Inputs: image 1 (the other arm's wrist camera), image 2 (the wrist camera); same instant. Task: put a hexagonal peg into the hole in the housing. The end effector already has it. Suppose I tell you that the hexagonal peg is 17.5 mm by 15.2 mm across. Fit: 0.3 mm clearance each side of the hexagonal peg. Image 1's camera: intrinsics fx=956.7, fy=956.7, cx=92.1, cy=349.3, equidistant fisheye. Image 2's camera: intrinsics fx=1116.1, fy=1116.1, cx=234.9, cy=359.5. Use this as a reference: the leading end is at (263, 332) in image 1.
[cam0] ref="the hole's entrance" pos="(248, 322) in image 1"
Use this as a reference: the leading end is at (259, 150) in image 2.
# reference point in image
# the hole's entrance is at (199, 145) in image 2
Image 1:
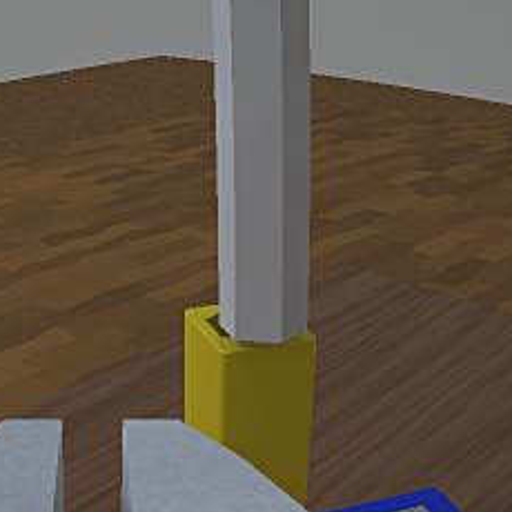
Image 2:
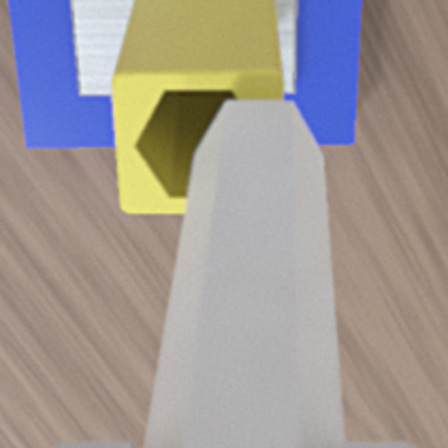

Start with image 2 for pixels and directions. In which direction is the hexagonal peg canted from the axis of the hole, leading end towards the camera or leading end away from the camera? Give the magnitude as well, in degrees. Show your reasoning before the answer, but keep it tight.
If it were straight, the hexagonal peg would be seen about 22° from end-on
It's seen about 22° from end-on
Its back end leans 22 - 22 = 0°
So: 0 deg
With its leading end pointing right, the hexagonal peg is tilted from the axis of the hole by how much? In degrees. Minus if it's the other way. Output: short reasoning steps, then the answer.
Leading end at (259, 150)
50 mm back along its center line: (249, 344)
If it were straight, that would be at (268, 344)
The difference has a component of 18.7 px left
At about 10.03 px/mm, that's 18.7 / 10.03 = 1.9 mm
Its back end leans asin(1.9 / 50) = 2° that way, so its leading end points right
So: 2
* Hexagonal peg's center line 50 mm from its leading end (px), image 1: (262, 75)
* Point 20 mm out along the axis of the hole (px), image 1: (250, 229)
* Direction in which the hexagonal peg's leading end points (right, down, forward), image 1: [0.06, 0.92, 0.39]
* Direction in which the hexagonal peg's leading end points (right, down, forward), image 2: [0.04, -0.54, 0.84]
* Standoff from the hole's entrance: 1.3 mm
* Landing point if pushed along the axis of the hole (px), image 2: (259, 147)
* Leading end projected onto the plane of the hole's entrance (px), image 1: (262, 338)
